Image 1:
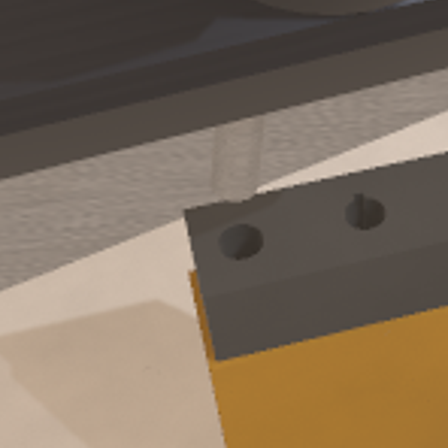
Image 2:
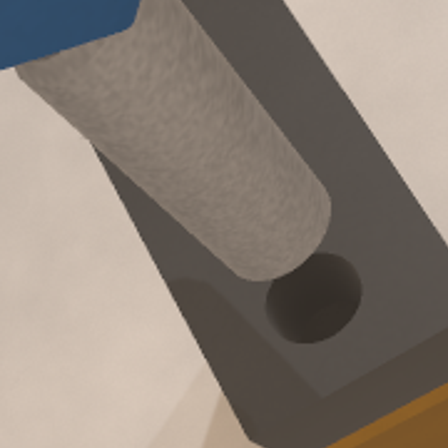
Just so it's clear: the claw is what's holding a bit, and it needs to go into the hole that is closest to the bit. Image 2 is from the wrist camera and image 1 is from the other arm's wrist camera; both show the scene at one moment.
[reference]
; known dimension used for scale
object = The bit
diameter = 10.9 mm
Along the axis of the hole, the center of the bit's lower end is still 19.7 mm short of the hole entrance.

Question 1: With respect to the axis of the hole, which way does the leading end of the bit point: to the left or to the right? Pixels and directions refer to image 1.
left

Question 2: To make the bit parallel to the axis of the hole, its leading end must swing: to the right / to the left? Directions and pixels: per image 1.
right

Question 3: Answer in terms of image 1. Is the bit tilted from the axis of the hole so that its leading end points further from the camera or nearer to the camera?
nearer

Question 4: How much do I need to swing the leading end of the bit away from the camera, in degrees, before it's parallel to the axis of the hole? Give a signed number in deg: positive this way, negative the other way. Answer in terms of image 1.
6

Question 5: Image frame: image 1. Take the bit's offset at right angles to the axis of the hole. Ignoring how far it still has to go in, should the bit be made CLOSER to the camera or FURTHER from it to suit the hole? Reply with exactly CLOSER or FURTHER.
FURTHER
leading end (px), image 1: (233, 189)
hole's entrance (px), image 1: (240, 241)
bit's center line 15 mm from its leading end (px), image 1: (238, 137)
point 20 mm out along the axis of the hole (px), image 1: (231, 185)
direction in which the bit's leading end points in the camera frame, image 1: [-0.15, 0.78, 0.60]
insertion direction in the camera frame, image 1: [0.01, 0.70, 0.71]
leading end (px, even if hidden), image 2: (279, 233)
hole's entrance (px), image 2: (312, 298)
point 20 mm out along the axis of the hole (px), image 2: (270, 240)
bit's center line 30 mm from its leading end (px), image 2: (111, 52)
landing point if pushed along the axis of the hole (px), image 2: (319, 291)
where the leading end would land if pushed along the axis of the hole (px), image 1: (242, 244)

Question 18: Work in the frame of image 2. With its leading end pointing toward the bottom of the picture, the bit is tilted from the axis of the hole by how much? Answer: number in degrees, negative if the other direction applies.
8

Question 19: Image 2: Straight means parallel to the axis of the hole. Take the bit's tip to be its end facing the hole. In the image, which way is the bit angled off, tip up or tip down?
Tip down
